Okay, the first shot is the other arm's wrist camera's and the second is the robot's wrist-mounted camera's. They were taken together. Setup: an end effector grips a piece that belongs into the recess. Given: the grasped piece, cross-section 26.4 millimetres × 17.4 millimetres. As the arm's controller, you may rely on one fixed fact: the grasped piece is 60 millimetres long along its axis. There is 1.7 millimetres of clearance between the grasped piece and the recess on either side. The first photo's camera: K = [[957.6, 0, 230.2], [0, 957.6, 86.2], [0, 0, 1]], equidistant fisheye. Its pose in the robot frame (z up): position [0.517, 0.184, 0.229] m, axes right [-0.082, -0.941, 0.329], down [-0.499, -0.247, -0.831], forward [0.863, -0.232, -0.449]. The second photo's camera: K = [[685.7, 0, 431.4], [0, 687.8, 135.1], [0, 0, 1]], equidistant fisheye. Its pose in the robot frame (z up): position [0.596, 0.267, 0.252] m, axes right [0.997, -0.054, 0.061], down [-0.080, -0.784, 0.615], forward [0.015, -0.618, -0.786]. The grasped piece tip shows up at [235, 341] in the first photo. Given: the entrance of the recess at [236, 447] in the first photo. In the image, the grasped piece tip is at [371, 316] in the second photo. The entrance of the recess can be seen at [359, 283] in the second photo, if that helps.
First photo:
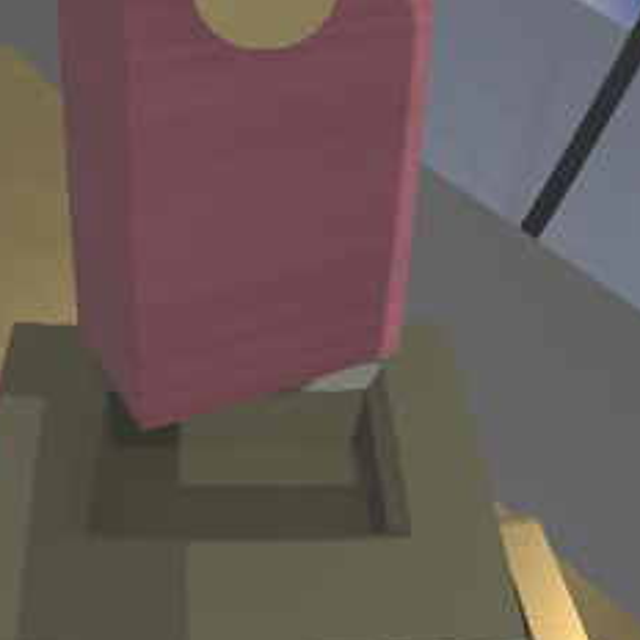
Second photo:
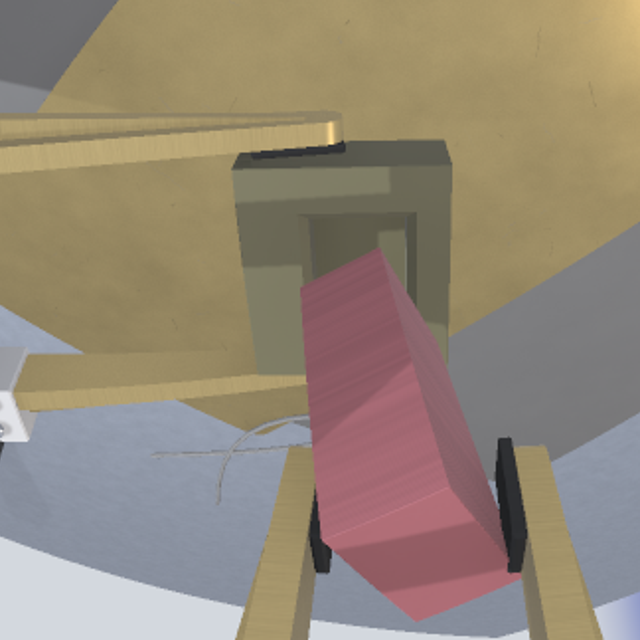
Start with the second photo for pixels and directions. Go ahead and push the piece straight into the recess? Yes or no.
No. Swing the piece's rear end 6.6° left, pivoting on its tip. Roll it 25.8° clockwise, as seen from its rear end. Move the piece 2 mm left. Then slide it straight in.

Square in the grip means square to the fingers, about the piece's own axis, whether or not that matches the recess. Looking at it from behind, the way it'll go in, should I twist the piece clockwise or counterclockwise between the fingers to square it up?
clockwise
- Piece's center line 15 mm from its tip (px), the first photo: [237, 206]
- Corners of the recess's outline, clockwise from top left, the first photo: [104, 377], [367, 376], [390, 522], [84, 523]
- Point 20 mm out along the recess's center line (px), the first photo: [237, 304]
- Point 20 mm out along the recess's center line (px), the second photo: [359, 336]
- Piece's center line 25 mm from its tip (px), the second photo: [389, 396]
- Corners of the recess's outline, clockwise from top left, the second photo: [307, 222], [407, 220], [408, 337], [317, 339]
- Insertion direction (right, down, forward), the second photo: [-0.09, -0.32, 0.94]
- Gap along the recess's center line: 13 mm
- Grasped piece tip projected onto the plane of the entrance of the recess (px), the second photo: [370, 282]
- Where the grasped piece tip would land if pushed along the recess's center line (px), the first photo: [235, 431]

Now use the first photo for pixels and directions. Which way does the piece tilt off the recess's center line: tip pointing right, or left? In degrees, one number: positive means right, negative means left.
-0.6

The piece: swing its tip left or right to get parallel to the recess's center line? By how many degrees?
0.6° right
